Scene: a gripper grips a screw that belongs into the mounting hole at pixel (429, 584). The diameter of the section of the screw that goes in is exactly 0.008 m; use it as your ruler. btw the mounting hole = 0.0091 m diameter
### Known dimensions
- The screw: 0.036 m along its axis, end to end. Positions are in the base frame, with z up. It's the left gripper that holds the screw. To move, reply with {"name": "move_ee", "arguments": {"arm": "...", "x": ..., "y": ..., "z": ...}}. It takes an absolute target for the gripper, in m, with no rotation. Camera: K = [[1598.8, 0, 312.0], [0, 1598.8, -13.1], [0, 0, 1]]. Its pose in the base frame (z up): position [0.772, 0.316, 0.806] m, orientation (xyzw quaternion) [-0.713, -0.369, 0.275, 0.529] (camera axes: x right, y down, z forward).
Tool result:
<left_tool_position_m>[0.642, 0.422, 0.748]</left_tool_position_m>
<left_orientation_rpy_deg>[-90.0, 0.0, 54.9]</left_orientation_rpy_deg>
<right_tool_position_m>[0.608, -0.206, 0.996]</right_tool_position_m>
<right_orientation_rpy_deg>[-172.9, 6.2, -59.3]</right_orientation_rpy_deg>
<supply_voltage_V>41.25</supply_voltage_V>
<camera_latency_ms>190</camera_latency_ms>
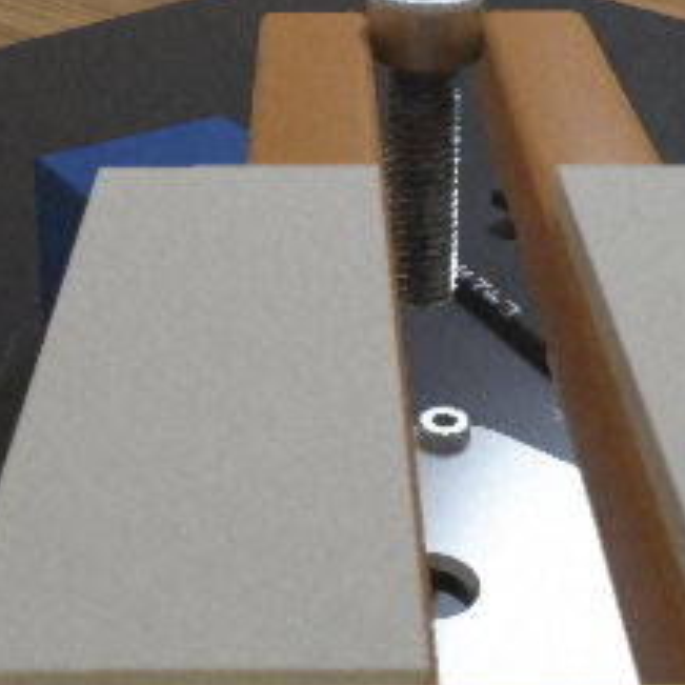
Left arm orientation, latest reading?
[-90.0, 0.0, 54.9]
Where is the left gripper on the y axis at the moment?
0.422
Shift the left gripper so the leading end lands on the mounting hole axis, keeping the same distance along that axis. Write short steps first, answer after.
Now at [0.642, 0.422, 0.748]
Move by [0.010, -0.006, 0.000]
x: 0.642 + 0.010 = 0.652
y: 0.422 - 0.006 = 0.416
z: 0.748 + 0.000 = 0.748
So: {"name": "move_ee", "arguments": {"arm": "left", "x": 0.652, "y": 0.416, "z": 0.748}}
